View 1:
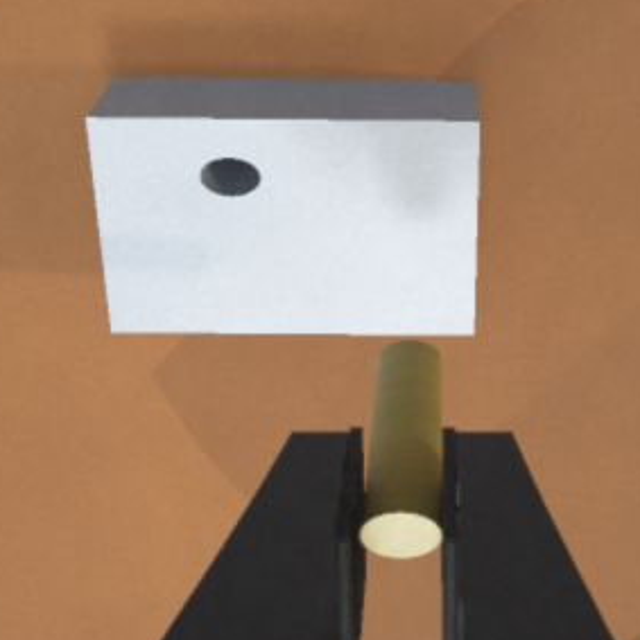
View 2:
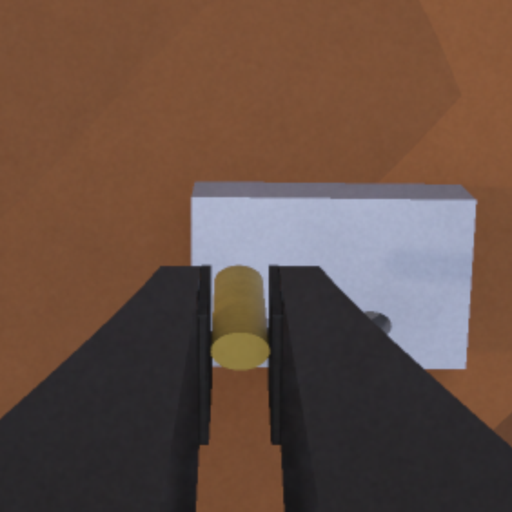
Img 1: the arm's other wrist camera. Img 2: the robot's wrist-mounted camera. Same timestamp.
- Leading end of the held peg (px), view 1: (410, 359)
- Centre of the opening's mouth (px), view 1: (230, 177)
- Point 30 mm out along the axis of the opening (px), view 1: (192, 281)
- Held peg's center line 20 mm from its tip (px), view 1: (405, 451)
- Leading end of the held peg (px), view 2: (238, 281)
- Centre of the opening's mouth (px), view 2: (369, 325)
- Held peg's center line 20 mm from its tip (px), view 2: (239, 318)
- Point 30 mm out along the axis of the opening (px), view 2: (389, 379)
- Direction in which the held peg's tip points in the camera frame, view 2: [-0.01, -0.28, 0.96]
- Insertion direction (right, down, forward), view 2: [0.00, -0.26, 0.97]
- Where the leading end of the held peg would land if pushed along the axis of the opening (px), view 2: (239, 249)
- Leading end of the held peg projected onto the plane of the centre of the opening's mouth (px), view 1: (412, 274)
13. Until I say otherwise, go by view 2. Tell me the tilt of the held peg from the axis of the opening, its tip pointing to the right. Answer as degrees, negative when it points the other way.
0
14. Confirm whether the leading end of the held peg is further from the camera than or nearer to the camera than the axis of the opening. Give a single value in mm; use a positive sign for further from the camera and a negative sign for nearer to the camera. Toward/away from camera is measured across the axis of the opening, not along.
-18.8
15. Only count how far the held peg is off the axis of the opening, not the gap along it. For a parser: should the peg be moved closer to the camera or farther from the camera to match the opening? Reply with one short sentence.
It should be moved farther from the camera.
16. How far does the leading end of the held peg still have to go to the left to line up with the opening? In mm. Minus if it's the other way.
-20.5
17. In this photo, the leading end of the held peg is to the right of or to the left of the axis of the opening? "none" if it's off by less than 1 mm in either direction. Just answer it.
Left
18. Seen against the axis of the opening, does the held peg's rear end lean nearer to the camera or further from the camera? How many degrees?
1 degree further
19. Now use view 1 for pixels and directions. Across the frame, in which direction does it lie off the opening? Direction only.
right
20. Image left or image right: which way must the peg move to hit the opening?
Image left
